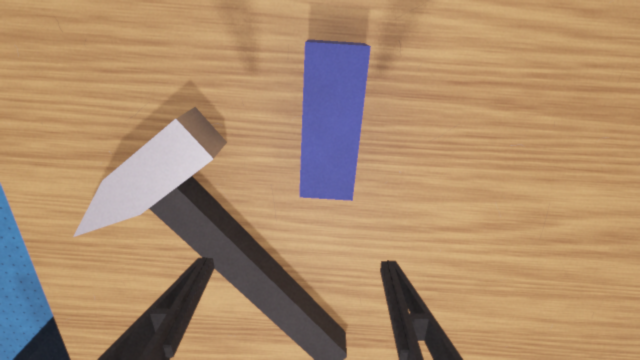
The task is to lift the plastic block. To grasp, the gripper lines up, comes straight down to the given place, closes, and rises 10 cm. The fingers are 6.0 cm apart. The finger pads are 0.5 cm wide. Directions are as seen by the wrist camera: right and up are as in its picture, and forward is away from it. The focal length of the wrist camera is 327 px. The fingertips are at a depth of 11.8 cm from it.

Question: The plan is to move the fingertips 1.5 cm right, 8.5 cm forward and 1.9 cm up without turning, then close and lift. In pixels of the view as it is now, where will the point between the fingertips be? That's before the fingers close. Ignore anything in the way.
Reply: [330, 198]

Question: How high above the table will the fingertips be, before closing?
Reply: 1.2 cm

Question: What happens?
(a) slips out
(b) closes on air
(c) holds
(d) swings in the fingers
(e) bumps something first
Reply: b

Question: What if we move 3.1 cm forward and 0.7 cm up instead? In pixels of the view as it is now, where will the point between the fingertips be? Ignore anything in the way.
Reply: [301, 231]

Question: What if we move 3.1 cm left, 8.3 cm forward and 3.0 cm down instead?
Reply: [255, 277]
